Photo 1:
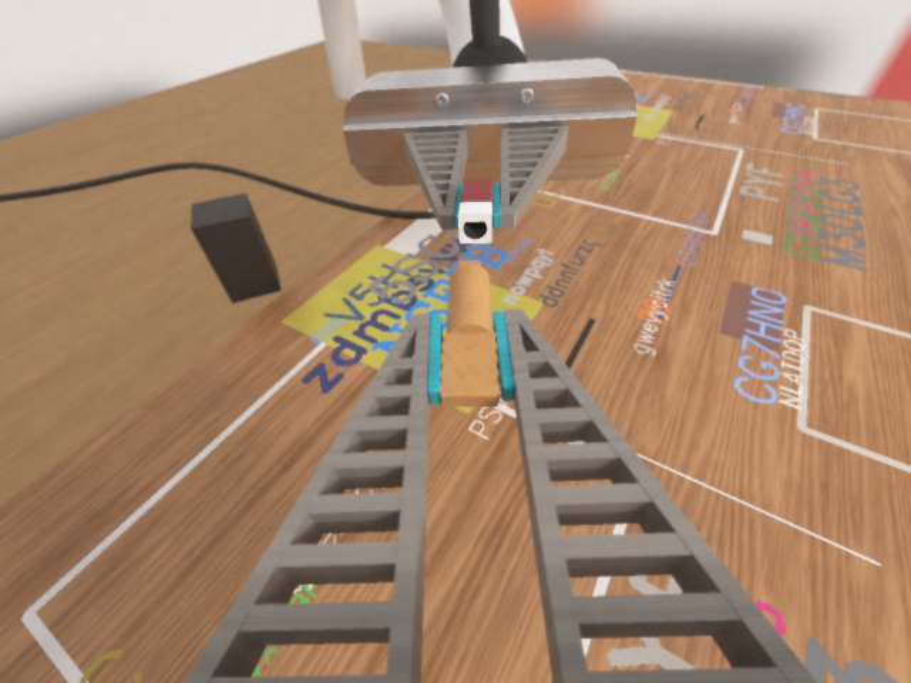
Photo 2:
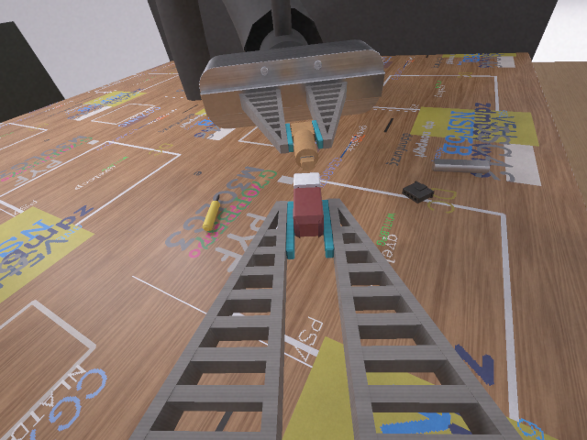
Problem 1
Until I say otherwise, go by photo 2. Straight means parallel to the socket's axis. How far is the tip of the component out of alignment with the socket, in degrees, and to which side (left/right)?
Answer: 3 degrees, right
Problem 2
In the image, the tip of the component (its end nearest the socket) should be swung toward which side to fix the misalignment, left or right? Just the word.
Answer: left
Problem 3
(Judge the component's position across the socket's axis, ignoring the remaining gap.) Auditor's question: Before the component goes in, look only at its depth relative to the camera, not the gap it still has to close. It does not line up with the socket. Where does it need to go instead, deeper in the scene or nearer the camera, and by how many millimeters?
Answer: Nearer the camera, 2 mm
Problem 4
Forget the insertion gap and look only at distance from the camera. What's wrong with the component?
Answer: Too far from the camera.
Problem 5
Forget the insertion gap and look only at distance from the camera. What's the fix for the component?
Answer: Move it toward the camera.
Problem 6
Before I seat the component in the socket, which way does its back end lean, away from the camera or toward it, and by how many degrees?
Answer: Away from the camera, by 3 degrees.
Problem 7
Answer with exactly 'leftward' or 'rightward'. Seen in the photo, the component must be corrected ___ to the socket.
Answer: leftward
